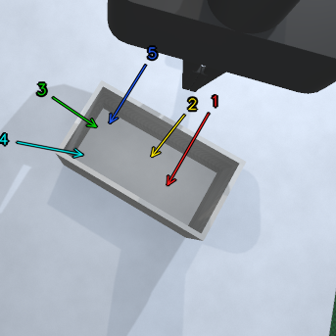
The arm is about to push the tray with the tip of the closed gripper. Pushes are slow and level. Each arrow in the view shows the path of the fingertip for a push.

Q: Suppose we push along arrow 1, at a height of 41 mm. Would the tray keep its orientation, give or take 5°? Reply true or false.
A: false
